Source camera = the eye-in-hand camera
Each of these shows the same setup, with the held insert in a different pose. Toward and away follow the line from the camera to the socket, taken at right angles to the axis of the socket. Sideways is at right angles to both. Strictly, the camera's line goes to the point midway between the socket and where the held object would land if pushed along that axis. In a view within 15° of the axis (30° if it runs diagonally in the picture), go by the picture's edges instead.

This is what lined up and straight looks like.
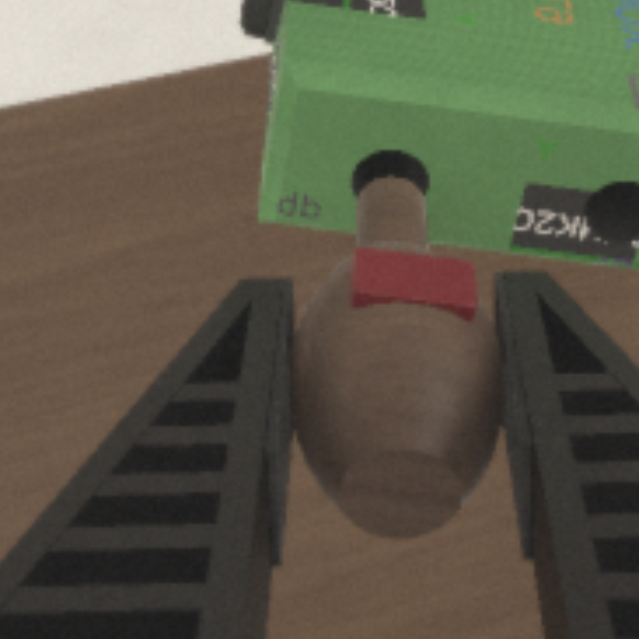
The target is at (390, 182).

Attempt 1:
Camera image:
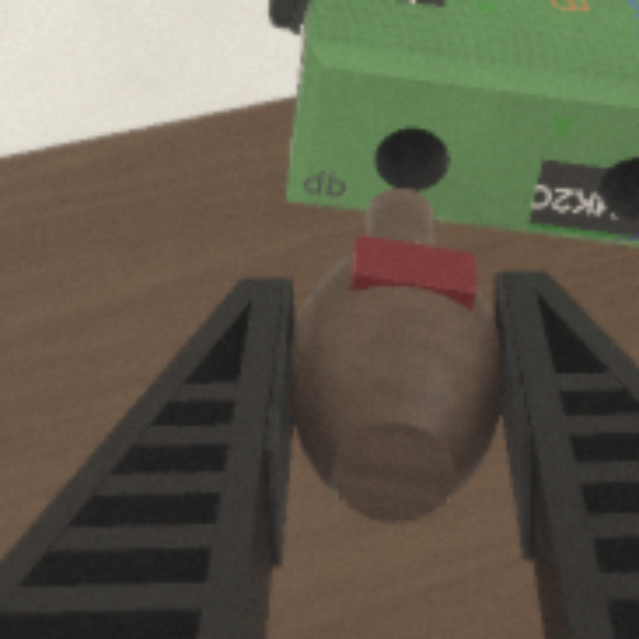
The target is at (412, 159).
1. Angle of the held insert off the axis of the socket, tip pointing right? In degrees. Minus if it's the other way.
1

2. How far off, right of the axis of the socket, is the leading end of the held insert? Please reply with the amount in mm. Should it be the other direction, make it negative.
-1.4

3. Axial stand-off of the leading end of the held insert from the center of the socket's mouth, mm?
10.7 mm

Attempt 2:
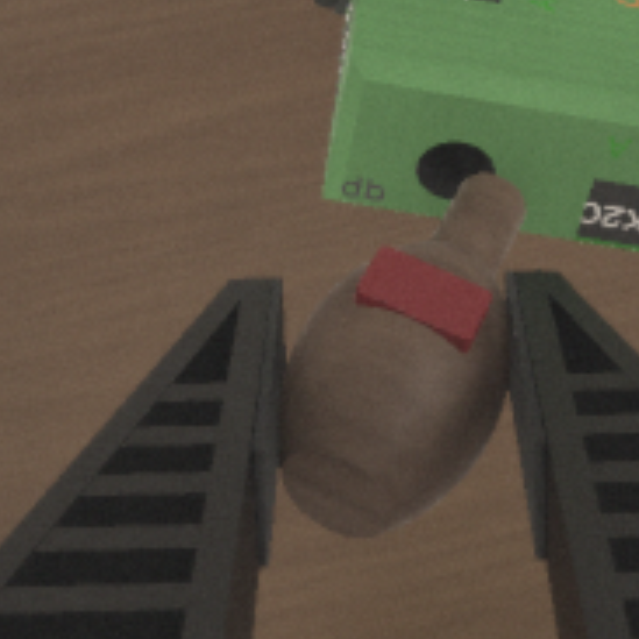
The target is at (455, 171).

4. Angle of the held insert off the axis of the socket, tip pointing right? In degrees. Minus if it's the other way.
20

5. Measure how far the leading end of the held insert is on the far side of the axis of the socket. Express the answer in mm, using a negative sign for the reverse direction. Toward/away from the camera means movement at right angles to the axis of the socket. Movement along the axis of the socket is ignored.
0.1

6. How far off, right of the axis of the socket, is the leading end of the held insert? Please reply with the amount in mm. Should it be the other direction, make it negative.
4.0

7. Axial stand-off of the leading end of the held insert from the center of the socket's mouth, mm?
3.9 mm

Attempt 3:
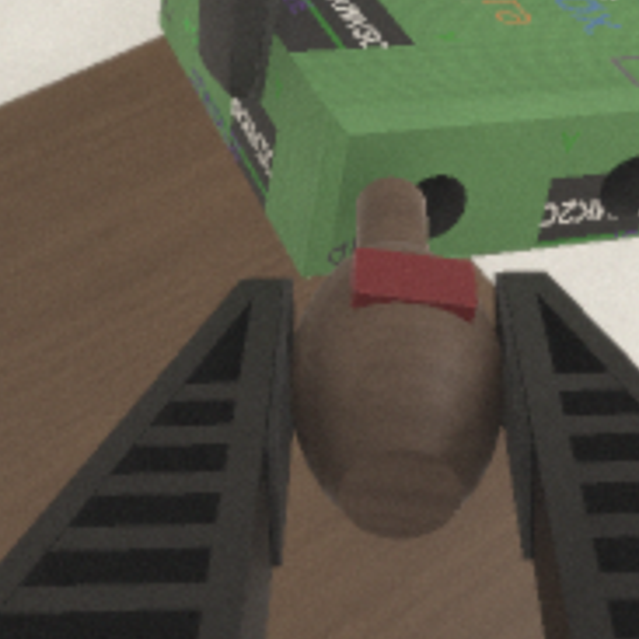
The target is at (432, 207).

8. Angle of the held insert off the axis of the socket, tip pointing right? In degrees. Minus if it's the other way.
19

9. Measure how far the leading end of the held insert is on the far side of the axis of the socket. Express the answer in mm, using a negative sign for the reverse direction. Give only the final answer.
-6.4

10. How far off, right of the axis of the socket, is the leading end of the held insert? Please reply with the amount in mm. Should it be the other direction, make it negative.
-3.3

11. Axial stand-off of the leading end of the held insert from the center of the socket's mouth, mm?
2.8 mm

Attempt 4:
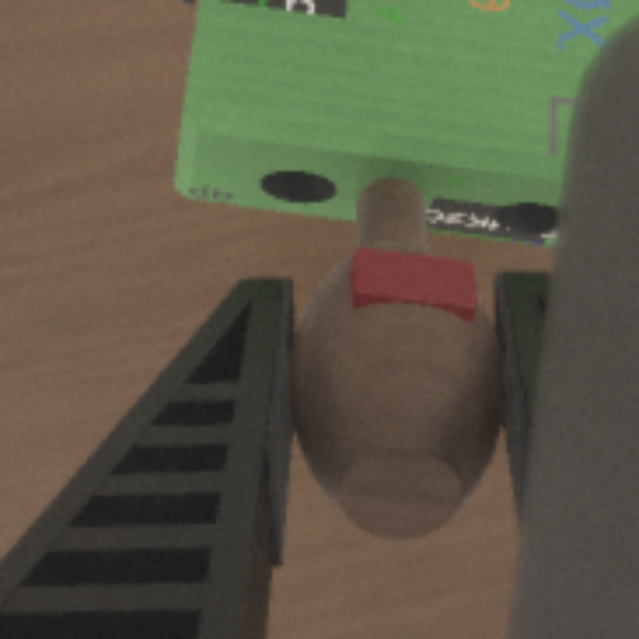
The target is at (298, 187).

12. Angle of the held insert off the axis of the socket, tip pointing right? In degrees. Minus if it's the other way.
-3

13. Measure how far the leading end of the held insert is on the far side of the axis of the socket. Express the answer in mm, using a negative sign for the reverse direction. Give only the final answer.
-2.2

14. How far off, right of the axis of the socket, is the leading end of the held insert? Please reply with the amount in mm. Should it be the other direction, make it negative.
9.7

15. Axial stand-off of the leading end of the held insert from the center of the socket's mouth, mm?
1.9 mm
